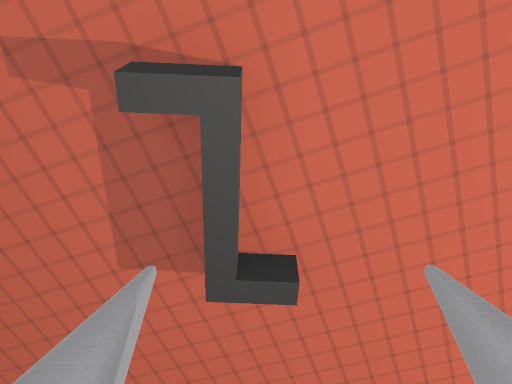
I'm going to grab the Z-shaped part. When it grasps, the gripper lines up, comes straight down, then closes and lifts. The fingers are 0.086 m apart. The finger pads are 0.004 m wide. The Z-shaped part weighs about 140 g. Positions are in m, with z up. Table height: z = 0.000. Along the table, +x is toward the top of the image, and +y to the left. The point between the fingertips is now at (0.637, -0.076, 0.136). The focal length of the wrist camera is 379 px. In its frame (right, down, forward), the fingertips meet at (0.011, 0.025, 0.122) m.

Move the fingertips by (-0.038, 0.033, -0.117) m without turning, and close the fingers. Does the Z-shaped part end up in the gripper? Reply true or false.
true

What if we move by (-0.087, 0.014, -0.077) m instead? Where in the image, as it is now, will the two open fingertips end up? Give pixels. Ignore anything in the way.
(182, 299) and (323, 299)

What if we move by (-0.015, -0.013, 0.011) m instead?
(194, 330) and (469, 330)
